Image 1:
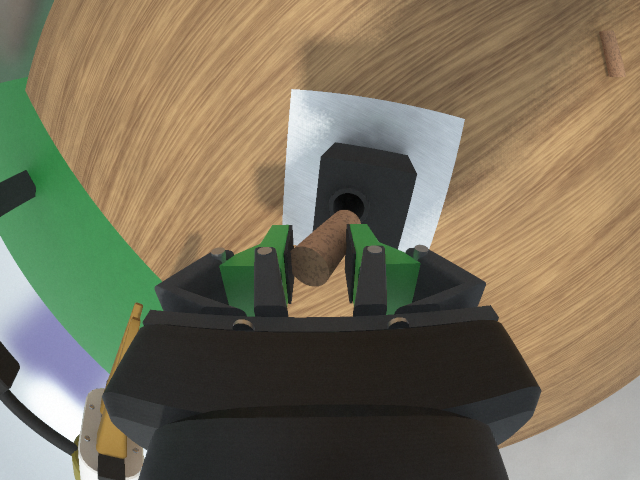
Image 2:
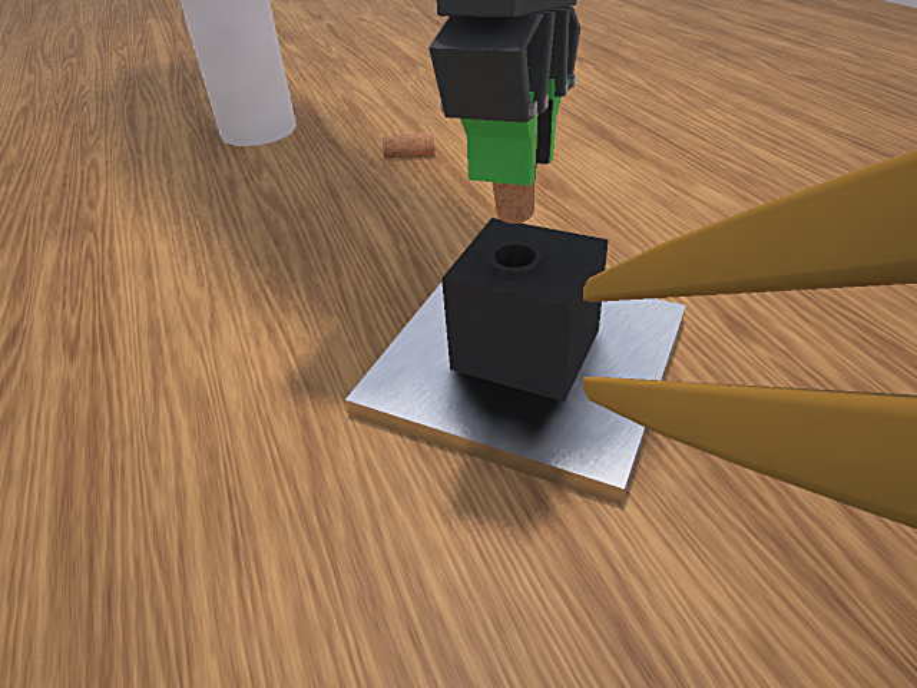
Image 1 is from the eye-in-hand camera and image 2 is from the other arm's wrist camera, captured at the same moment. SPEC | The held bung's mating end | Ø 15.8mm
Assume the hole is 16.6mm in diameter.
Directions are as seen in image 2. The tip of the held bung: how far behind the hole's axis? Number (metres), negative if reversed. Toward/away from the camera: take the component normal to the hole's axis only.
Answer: 0.001

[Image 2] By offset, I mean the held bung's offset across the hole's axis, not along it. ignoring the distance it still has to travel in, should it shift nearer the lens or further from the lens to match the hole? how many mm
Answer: nearer the lens, 1 mm

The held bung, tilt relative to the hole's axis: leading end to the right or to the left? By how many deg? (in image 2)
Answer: right, 3°

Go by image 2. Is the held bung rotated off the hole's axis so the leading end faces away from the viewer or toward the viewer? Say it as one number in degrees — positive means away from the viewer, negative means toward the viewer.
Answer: 15

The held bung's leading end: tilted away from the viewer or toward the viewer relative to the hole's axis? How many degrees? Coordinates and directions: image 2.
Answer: away, 15°
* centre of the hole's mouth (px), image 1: [348, 208]
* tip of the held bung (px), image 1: [346, 224]
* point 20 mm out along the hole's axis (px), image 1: [343, 224]
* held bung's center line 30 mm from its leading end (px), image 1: [316, 257]
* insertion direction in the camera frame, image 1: [0.20, -0.48, 0.86]
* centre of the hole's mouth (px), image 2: [514, 255]
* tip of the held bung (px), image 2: [515, 210]
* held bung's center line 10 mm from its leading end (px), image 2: [514, 190]
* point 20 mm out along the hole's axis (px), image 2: [514, 211]
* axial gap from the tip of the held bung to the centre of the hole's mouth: 0.020 m
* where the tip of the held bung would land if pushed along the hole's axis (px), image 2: [515, 254]
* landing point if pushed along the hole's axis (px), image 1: [350, 208]

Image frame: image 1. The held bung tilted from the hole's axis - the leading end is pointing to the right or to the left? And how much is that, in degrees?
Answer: right, 14°

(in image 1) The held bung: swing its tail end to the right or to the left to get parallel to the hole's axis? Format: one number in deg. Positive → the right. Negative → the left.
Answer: 14
